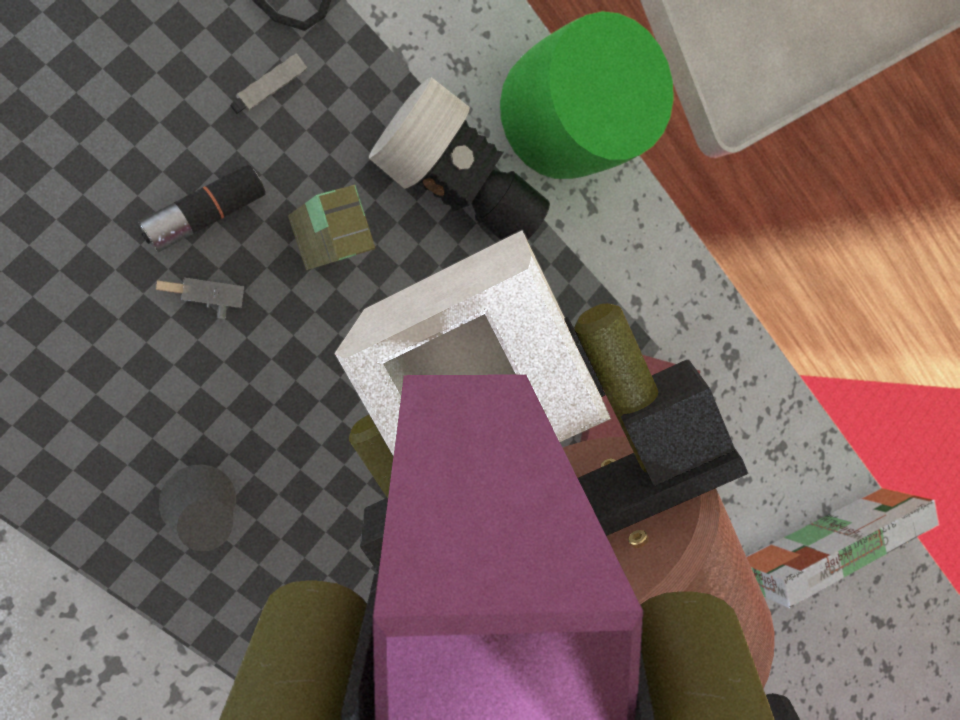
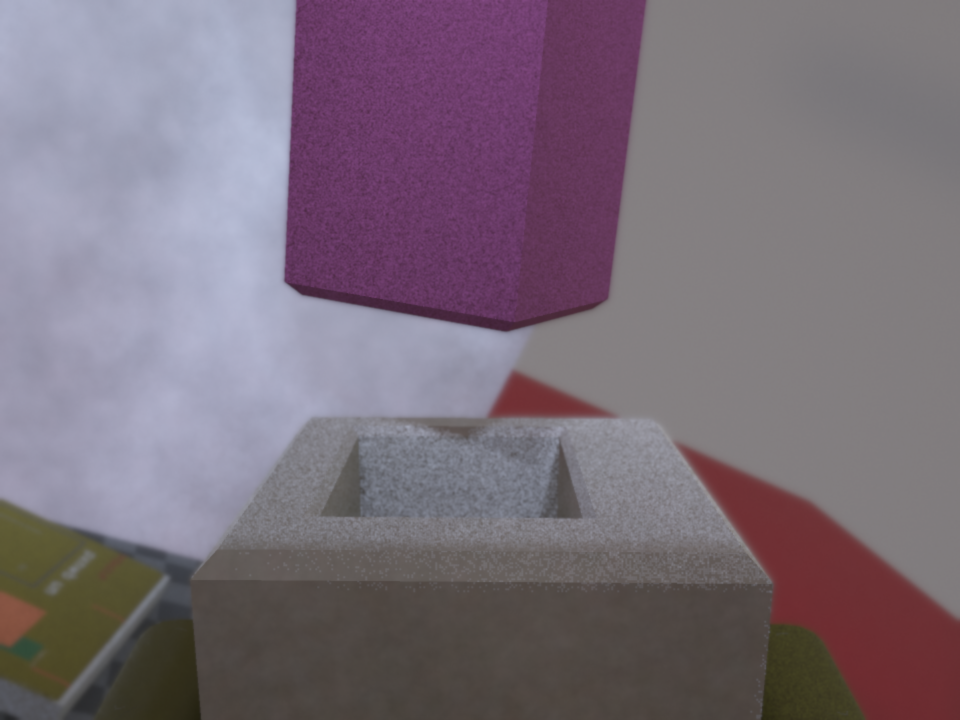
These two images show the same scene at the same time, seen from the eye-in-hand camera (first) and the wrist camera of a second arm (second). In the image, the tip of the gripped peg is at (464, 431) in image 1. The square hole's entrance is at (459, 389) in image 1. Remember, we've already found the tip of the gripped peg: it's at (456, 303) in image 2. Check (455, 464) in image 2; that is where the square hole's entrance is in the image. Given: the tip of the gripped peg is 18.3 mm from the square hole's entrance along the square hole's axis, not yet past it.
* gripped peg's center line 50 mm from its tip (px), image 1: (480, 546)
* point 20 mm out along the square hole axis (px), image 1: (456, 421)
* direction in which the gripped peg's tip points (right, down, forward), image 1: [-0.06, -0.22, 0.97]
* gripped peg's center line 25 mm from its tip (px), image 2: (479, 39)
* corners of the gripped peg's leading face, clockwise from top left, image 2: (301, 295), (421, 282), (593, 309), (506, 332)
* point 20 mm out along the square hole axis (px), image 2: (454, 282)
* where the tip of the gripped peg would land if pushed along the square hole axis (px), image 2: (456, 475)
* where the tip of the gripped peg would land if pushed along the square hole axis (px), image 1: (466, 400)

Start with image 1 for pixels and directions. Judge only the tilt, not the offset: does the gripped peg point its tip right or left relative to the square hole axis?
left

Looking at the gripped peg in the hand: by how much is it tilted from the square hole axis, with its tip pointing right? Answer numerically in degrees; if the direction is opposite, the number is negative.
-3.7

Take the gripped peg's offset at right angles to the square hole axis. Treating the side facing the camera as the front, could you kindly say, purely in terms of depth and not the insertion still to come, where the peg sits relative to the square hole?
Behind it

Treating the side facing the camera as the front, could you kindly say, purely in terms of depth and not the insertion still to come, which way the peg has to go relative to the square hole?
Toward the front

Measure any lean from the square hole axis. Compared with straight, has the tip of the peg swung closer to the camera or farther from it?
farther

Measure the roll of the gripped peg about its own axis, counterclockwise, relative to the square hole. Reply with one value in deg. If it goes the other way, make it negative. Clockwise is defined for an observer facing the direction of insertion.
-27.3
